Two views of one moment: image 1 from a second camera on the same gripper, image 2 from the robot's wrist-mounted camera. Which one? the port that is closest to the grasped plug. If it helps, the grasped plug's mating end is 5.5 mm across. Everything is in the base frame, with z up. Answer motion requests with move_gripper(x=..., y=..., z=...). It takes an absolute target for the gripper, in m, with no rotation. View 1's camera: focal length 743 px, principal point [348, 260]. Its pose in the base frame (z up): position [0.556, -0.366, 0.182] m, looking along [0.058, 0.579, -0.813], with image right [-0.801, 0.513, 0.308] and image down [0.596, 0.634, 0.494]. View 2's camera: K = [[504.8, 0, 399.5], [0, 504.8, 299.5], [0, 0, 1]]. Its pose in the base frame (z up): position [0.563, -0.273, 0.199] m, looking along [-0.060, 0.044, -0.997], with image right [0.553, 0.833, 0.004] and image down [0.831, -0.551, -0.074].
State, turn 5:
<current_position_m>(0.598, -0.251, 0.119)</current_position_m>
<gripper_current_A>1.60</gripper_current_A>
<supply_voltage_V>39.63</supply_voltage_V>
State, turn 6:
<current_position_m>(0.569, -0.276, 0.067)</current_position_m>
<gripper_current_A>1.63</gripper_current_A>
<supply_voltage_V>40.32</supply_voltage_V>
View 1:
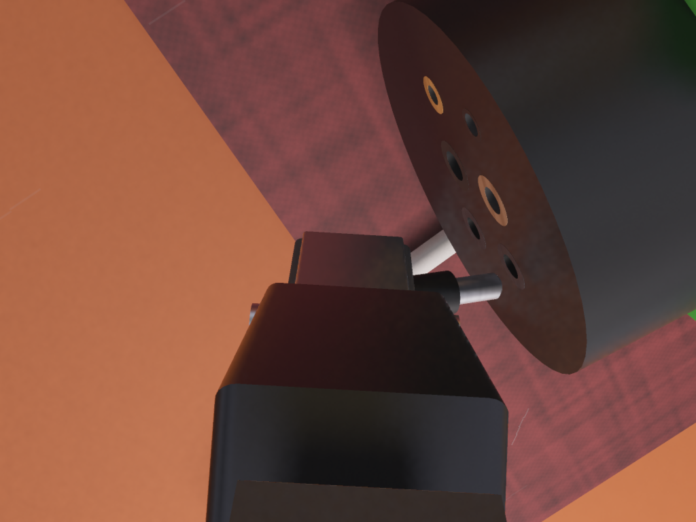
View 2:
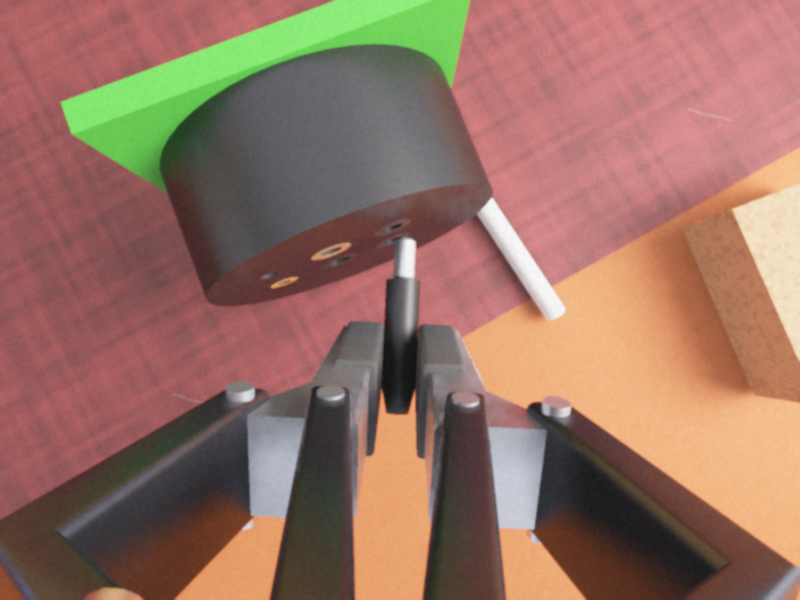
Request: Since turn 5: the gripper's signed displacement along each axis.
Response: (-0.029, -0.025, -0.052)
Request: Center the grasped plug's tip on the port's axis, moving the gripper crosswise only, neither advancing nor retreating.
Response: move_gripper(x=0.569, y=-0.278, z=0.066)
